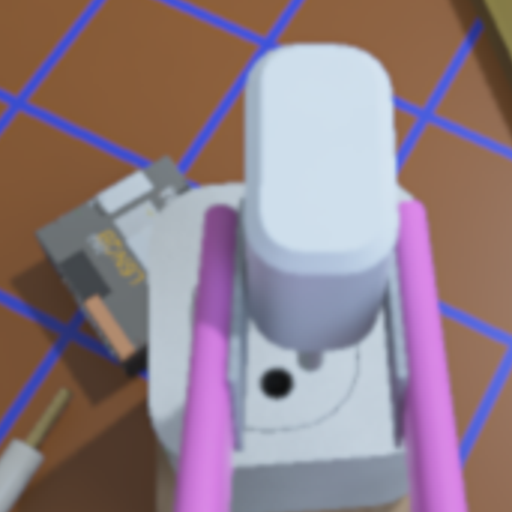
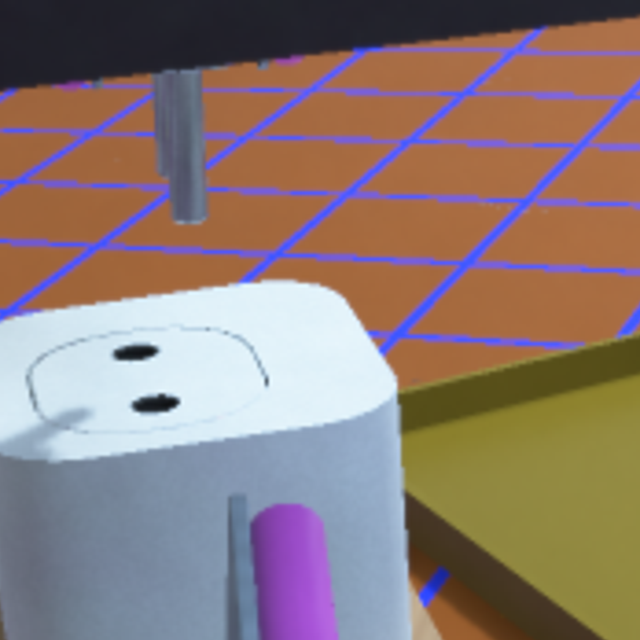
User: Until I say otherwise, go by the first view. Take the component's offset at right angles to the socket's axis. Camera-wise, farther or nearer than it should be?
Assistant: Nearer
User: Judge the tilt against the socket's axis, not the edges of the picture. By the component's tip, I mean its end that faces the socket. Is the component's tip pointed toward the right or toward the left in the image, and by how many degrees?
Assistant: Toward the left, 2.5°
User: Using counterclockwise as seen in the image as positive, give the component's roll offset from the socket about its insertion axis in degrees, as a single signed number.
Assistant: -3.1
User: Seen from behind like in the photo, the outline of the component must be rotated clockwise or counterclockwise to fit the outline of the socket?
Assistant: counterclockwise
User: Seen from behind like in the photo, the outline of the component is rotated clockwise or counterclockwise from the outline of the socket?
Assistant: clockwise
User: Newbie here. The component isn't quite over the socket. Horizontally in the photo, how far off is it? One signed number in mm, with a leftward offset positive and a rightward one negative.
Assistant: -6.2 mm
